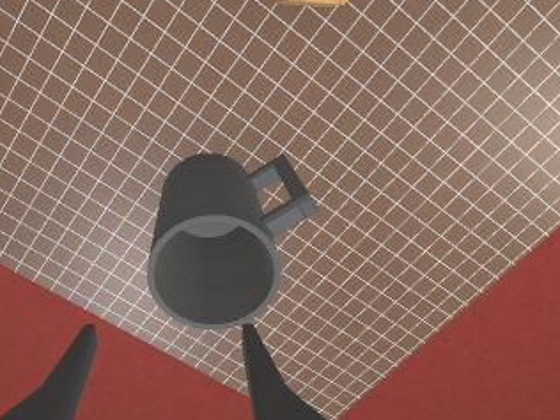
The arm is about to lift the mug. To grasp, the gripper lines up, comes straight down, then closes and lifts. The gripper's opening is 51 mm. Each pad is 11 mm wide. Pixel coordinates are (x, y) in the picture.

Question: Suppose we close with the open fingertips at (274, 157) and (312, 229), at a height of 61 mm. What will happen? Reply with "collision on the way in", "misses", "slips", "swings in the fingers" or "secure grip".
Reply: secure grip
